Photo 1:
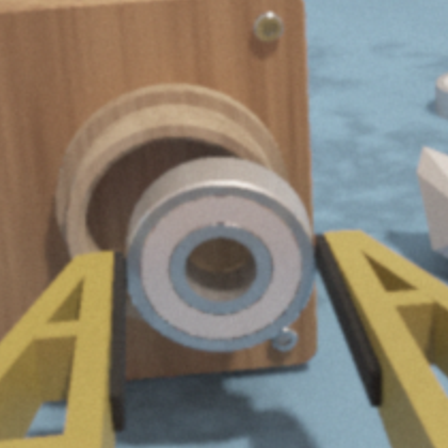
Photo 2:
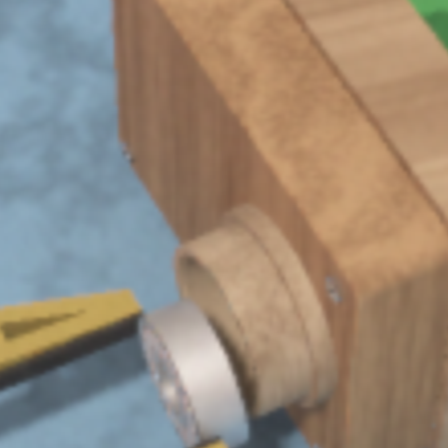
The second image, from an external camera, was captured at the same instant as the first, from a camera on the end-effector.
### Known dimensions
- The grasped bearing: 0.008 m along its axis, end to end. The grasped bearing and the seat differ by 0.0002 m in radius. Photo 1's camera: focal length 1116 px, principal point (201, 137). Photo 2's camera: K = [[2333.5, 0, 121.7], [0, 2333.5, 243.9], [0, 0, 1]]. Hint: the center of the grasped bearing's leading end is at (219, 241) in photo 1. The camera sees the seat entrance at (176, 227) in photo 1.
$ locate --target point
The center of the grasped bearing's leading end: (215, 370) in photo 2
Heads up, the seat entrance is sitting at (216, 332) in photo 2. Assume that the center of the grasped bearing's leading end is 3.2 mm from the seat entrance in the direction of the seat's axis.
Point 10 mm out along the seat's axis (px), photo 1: (179, 259)
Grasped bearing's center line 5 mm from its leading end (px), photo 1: (220, 259)
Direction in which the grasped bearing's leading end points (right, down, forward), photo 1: [-0.01, -0.37, 0.93]
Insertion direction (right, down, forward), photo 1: [-0.06, -0.33, 0.94]
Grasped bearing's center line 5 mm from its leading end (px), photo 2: (186, 382)
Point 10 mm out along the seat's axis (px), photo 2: (161, 356)
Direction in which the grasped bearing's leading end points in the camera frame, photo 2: [0.92, -0.36, 0.17]
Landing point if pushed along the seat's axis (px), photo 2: (233, 362)
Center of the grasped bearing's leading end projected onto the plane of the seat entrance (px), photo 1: (217, 232)

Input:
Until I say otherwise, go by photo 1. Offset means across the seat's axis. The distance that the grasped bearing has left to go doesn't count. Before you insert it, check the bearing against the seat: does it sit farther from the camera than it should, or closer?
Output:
Farther

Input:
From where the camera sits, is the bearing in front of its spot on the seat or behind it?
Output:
behind

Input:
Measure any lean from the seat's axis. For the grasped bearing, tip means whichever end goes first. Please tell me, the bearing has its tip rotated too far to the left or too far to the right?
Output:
Too far to the right.

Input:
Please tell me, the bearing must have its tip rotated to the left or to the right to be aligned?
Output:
To the left.

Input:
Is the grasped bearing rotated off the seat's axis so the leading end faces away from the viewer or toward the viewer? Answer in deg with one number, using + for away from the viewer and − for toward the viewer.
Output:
-2.1

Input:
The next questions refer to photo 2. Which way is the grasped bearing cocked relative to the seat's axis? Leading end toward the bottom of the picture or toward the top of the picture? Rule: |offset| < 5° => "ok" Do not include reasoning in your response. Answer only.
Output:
ok
